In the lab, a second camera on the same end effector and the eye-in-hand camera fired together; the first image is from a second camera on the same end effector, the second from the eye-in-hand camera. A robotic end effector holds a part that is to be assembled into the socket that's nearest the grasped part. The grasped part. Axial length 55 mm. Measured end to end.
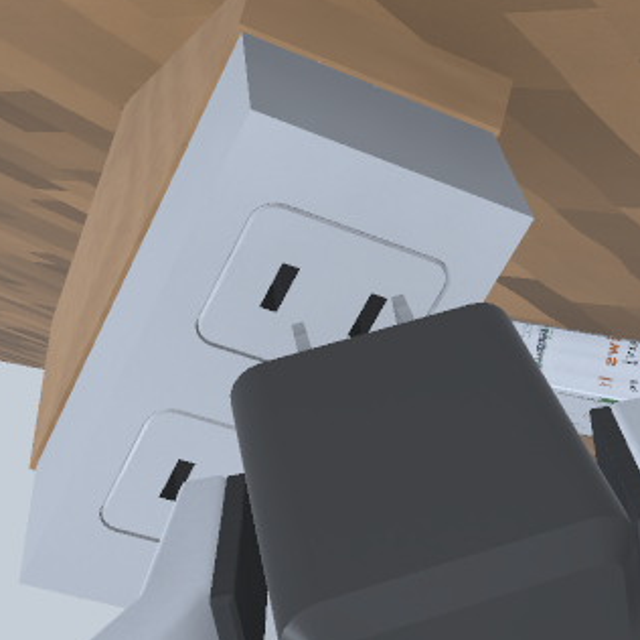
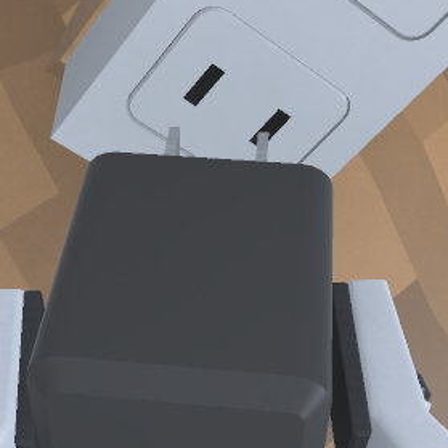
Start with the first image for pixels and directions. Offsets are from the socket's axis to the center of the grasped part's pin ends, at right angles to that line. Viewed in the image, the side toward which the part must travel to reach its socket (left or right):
Left
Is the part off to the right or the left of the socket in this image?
The right
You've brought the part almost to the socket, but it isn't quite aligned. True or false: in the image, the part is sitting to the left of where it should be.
False
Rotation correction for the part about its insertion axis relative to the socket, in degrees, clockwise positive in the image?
+36
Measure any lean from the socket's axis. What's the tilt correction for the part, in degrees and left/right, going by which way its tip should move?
5° right
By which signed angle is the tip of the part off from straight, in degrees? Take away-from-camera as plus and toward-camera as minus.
+2°
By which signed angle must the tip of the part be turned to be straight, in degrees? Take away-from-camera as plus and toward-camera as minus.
-2°
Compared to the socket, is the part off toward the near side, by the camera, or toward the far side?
Toward the near side, 1.3 mm.
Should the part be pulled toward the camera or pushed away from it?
pushed
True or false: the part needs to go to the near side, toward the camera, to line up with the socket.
False
